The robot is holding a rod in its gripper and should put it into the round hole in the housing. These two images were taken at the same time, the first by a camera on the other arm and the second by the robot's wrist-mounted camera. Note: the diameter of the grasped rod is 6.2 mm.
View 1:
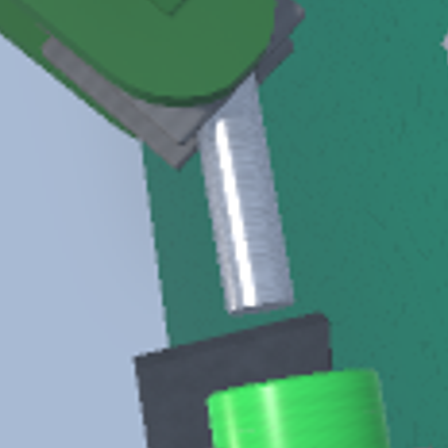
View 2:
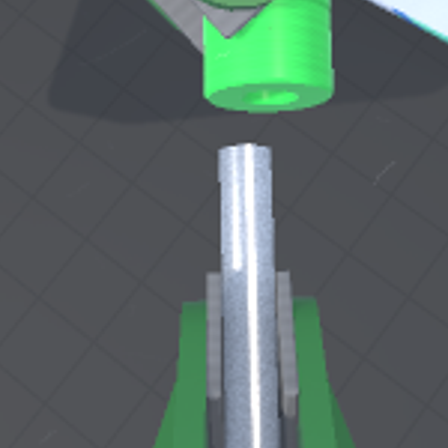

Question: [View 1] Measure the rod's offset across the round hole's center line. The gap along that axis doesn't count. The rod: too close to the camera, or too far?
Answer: Too close
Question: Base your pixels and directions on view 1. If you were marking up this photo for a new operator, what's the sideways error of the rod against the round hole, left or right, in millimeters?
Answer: Left, 2 mm
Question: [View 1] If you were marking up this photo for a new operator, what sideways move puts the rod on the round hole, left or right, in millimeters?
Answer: Right, 2 mm
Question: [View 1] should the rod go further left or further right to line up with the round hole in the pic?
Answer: further right
